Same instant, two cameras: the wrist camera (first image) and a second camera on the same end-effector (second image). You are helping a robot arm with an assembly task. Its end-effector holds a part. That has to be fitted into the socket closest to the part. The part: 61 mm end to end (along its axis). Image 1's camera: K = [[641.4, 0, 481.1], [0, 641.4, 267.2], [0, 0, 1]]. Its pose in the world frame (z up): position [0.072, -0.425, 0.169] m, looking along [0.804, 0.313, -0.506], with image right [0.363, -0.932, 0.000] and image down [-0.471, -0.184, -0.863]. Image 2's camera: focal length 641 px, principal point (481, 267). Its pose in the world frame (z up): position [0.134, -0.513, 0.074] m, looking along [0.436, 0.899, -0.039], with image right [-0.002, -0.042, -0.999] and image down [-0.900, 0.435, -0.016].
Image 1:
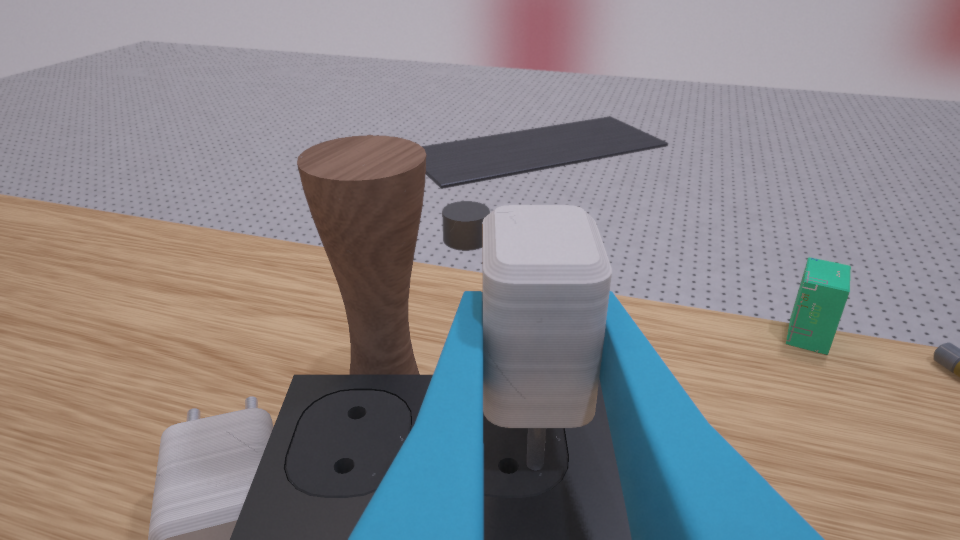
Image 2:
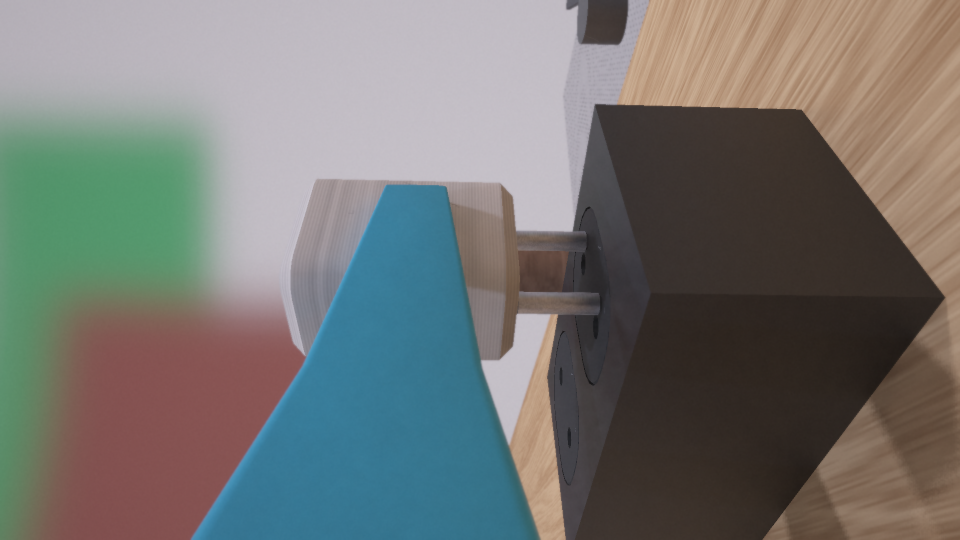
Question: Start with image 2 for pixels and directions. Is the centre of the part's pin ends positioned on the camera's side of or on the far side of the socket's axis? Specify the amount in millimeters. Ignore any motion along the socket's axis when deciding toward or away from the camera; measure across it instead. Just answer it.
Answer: camera's side, 5 mm
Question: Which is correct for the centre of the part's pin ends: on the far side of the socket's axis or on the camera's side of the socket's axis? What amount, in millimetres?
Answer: camera's side, 5 mm
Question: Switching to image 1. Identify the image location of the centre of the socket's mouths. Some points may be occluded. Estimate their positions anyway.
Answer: (507, 437)
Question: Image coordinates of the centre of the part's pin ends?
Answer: (532, 437)
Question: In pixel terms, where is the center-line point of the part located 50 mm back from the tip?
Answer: (541, 274)
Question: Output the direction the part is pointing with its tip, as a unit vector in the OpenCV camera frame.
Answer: [0.00, 0.86, 0.51]
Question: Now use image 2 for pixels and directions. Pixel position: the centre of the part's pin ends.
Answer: (593, 271)
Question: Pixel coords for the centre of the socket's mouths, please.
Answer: (589, 293)
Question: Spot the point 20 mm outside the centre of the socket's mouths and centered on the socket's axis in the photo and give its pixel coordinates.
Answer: (496, 292)
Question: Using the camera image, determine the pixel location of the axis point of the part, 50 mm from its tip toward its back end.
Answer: (352, 267)
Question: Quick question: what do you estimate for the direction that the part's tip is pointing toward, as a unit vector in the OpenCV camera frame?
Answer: [1.00, 0.02, 0.04]
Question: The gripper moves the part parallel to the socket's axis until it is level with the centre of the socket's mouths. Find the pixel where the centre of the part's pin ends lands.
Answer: (594, 271)
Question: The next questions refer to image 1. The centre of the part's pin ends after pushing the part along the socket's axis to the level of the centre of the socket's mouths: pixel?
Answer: (532, 437)
